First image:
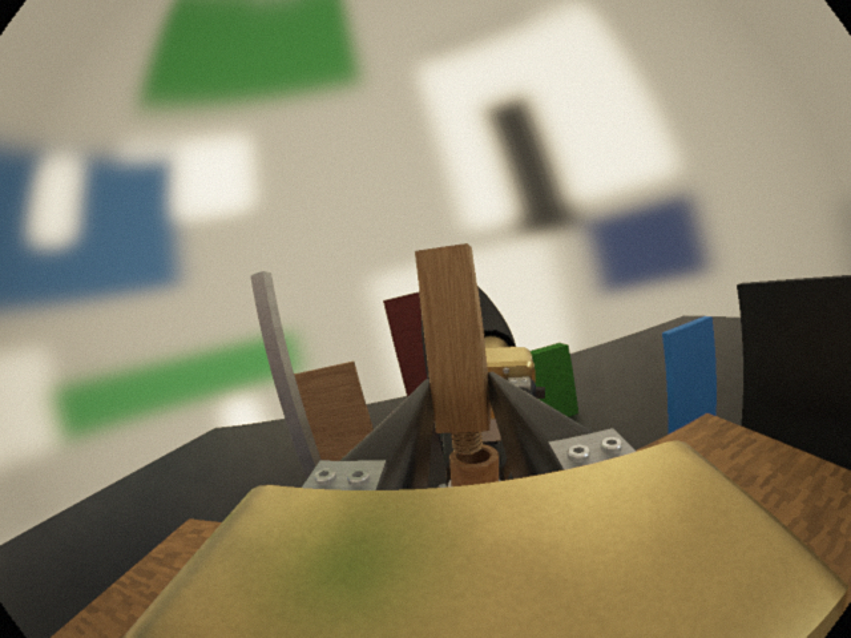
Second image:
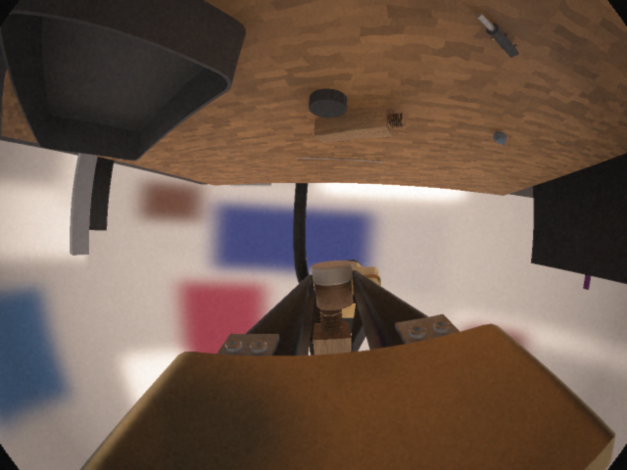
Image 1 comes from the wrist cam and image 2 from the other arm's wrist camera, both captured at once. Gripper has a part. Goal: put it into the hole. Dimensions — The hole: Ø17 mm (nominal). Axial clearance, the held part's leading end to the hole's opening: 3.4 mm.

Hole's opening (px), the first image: (474, 454)
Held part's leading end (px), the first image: (467, 447)
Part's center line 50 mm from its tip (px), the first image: (458, 356)
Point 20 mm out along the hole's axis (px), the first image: (472, 420)
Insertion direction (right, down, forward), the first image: [0.08, 0.99, 0.08]
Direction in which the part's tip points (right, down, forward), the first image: [0.13, 0.98, 0.12]
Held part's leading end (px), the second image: (330, 309)
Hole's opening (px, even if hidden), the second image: (335, 304)
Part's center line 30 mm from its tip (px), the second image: (332, 346)
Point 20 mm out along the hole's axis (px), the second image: (337, 329)
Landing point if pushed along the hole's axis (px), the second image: (330, 305)
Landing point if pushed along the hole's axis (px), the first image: (468, 452)
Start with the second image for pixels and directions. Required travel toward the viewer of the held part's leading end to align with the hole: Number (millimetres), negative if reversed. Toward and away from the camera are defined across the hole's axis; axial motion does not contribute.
-1.9
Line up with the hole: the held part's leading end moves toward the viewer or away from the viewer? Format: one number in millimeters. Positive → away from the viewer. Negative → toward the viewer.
1.9
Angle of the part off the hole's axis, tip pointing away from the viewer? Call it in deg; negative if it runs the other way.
-3
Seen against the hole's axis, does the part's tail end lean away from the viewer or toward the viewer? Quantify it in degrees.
Away, 3°
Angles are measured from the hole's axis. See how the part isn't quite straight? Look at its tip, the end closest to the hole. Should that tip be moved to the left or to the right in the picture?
Left
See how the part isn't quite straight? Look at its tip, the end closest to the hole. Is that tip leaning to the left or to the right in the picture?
Right
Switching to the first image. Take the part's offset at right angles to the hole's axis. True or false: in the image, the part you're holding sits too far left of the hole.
True
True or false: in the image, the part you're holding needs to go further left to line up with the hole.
False
